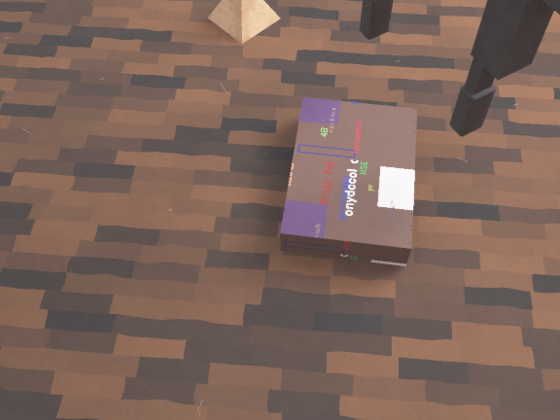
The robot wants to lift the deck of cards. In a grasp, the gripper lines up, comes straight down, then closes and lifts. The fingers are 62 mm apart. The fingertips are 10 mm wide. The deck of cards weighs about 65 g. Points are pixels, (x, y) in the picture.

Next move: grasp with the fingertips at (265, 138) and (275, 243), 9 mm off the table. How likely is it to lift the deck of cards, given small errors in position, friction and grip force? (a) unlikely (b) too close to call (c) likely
a
